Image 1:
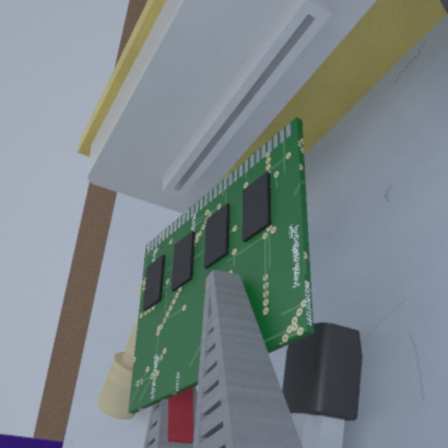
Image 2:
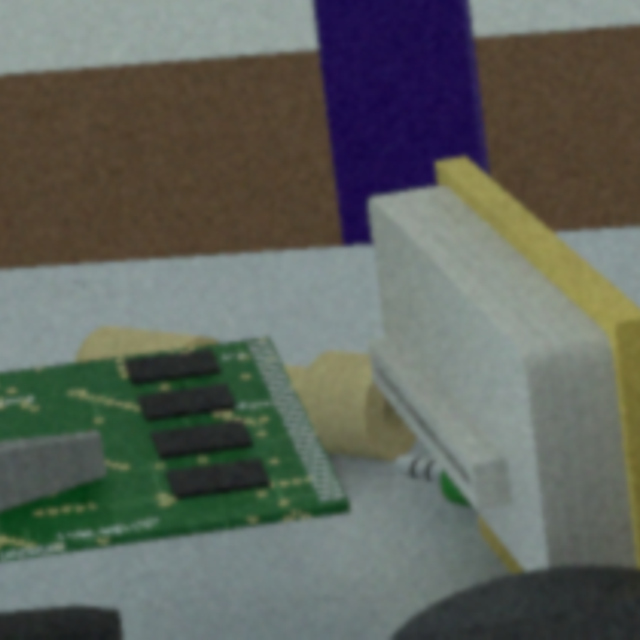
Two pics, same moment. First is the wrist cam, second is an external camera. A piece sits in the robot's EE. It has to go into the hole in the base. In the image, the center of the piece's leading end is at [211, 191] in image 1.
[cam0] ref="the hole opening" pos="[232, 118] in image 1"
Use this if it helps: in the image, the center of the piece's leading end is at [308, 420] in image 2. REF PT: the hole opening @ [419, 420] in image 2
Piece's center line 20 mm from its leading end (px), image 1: [209, 257]
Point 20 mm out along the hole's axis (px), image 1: [234, 180]
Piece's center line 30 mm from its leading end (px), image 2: [111, 446]
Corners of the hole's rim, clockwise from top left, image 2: [373, 359], [468, 474], [470, 487], [375, 371]
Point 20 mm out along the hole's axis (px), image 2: [287, 444]
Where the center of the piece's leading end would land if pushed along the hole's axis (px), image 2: [402, 402]
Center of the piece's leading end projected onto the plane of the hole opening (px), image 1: [211, 148]
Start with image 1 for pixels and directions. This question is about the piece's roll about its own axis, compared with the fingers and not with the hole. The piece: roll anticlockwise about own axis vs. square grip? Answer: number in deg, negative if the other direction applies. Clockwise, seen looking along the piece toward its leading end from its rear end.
-16
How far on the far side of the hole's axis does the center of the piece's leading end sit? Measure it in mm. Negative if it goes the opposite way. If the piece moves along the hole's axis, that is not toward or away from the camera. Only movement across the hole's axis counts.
10.4
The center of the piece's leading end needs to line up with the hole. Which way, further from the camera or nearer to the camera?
Nearer
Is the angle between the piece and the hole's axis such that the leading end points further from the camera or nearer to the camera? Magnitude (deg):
Further, 1 degree
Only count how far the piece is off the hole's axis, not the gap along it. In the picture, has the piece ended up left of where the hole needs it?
Yes
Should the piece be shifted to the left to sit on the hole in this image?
No
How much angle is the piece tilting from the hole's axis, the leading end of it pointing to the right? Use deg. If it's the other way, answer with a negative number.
3
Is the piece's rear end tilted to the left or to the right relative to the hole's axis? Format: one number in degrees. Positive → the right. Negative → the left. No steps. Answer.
-3
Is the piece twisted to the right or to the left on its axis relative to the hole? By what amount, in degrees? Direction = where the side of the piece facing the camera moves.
Right, 7 degrees
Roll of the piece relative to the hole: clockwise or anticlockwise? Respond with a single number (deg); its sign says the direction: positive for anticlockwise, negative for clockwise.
-7
